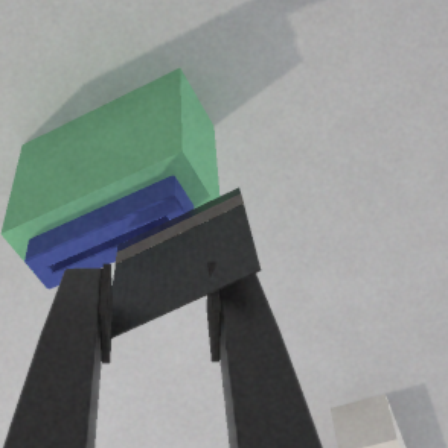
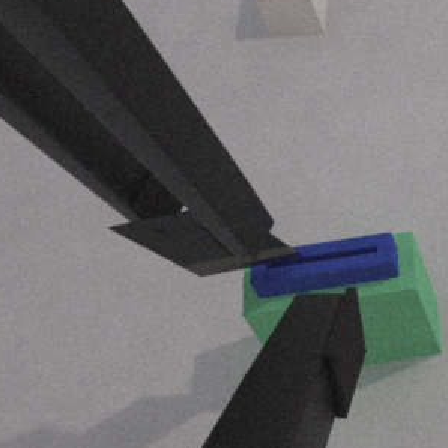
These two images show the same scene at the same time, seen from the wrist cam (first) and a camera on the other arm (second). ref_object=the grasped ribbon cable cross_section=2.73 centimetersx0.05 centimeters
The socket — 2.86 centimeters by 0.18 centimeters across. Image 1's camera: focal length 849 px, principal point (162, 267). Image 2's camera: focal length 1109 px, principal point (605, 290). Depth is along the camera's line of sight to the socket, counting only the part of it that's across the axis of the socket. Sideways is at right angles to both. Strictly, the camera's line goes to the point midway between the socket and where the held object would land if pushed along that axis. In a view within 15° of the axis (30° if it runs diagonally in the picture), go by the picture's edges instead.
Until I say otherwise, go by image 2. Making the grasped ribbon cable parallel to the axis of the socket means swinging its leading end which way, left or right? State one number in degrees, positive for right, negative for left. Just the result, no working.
-13

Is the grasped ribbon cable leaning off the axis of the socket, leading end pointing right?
Yes

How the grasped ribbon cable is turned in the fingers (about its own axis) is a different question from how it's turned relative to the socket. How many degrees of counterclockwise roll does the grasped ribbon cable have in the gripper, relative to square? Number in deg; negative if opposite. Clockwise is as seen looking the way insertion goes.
+26

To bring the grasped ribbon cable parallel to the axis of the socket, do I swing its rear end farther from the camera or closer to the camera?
Farther

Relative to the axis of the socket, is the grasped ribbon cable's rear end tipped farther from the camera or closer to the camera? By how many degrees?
11° closer

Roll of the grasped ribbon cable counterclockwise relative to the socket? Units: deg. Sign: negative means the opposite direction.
-1
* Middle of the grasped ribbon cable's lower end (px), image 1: (178, 217)
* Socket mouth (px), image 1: (108, 245)
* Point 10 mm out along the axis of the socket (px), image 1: (105, 276)
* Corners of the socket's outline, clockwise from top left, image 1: (48, 267), (166, 216), (170, 222), (53, 272)
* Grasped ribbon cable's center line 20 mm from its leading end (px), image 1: (179, 255)
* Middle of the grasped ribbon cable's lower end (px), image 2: (251, 266)
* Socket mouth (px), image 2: (321, 257)
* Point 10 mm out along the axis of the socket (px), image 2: (310, 235)
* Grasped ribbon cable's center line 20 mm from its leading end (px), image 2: (213, 243)
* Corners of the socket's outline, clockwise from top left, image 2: (265, 262), (376, 245), (377, 251), (264, 268)
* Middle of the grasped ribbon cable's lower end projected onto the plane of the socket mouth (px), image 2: (254, 270)
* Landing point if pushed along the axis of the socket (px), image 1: (178, 211)

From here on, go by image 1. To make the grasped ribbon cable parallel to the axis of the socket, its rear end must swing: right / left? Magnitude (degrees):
1° right

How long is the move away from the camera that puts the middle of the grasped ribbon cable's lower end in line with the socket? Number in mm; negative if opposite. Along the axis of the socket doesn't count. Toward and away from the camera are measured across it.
+9.4
